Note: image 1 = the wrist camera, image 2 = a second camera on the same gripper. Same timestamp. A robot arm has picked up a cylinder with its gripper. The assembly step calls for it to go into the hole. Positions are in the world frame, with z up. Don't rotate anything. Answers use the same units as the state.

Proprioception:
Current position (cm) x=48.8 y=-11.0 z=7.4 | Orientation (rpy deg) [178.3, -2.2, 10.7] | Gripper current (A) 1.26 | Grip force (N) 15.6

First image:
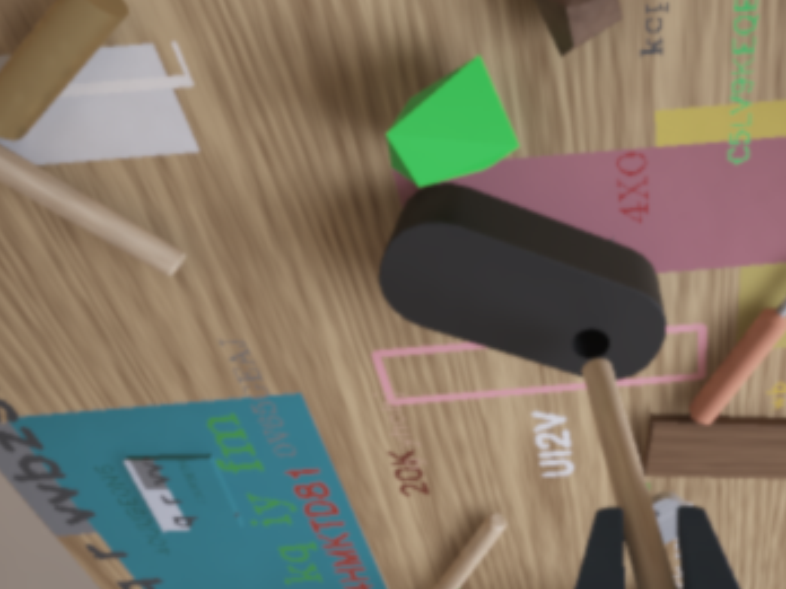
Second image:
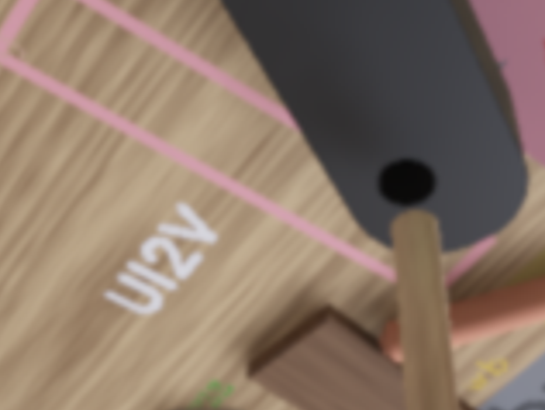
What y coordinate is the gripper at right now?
-11.0

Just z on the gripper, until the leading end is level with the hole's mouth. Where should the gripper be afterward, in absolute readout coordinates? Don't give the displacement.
x=48.8 y=-11.0 z=6.5
